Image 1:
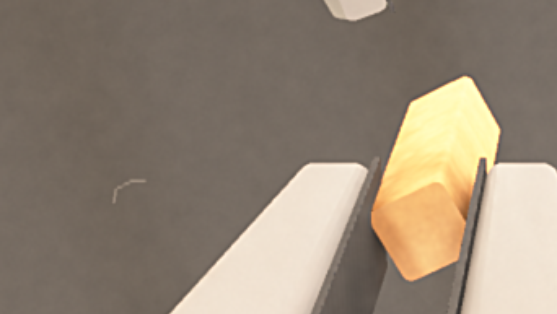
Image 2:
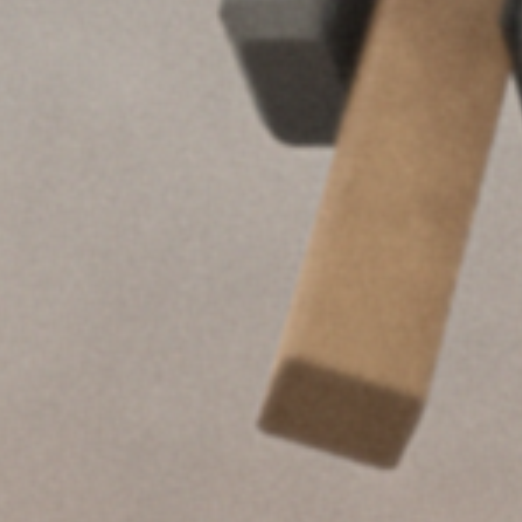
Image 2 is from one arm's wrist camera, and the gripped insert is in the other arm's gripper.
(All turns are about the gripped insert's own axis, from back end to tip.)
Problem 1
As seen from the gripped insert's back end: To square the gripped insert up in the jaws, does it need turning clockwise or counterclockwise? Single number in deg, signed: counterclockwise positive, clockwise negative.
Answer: -27
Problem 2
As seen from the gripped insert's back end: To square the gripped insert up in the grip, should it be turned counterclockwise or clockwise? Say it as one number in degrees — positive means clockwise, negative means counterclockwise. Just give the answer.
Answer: +27
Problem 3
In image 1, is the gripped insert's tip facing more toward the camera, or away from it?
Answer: away
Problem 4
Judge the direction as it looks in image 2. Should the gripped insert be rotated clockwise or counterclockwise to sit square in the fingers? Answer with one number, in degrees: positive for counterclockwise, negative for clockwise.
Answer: +27
